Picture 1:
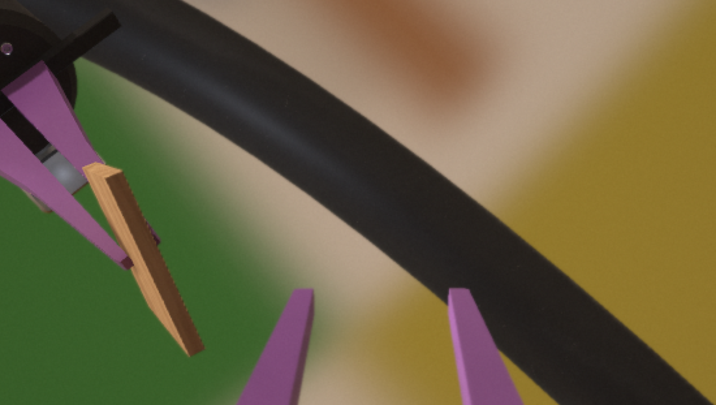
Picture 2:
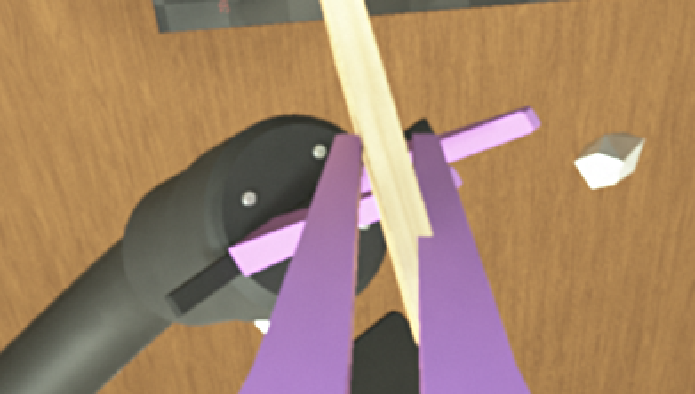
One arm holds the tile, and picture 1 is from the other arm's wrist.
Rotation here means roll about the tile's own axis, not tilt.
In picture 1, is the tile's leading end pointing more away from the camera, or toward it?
toward
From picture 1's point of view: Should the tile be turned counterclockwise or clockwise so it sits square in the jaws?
counterclockwise
